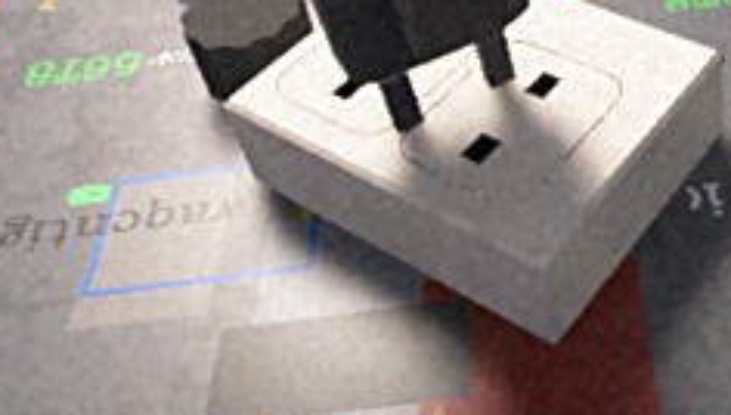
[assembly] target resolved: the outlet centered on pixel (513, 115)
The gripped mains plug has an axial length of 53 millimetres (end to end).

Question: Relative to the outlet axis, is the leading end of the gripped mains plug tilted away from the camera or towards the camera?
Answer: Towards
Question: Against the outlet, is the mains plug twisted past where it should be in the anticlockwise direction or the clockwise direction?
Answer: clockwise
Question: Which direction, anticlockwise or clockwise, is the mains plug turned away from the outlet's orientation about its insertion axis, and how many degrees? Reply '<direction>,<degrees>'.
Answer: clockwise,25
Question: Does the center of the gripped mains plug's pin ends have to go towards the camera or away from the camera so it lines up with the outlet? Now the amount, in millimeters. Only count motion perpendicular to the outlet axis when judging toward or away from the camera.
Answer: 6.7 mm towards
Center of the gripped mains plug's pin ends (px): [455, 102]
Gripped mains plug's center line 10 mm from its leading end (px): [444, 66]
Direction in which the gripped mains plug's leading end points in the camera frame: [0.14, 0.76, 0.63]
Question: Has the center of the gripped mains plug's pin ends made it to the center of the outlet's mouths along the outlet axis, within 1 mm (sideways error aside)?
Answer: Yes
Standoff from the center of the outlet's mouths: 0.8 mm
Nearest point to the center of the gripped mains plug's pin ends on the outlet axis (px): [512, 113]
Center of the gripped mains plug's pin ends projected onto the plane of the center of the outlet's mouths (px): [456, 105]
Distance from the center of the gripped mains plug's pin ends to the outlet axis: 13.2 mm
